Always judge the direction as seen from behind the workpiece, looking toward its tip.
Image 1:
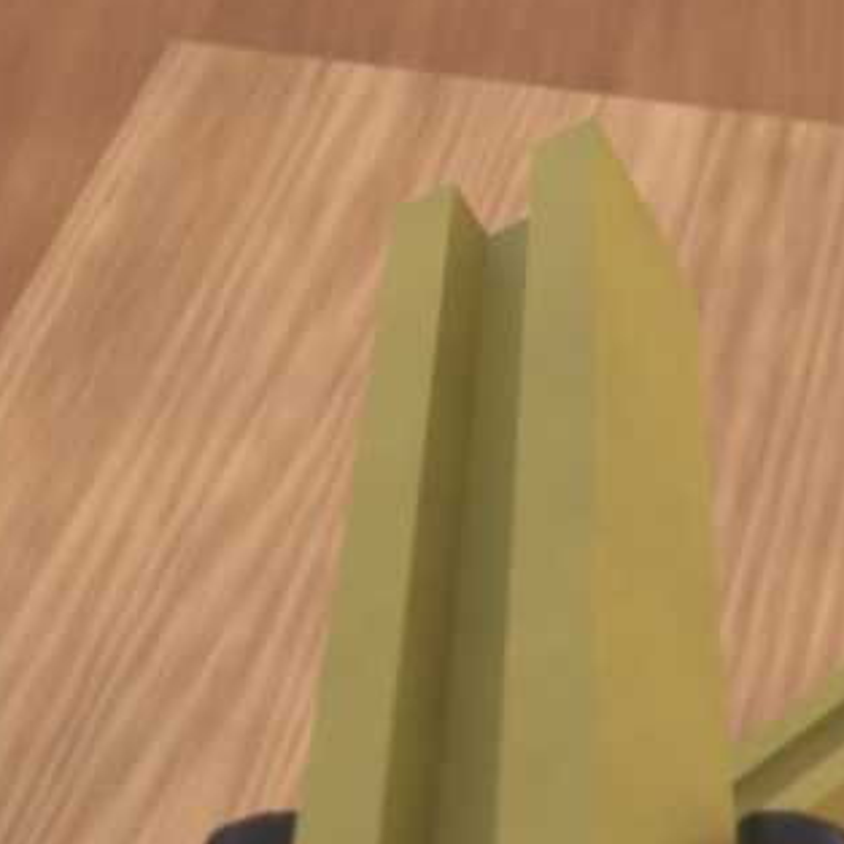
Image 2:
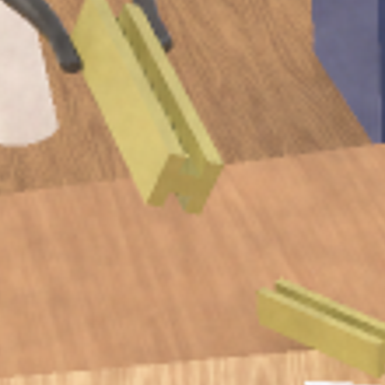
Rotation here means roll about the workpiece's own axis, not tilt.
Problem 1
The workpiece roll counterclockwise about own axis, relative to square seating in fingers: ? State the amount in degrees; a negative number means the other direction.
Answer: 27
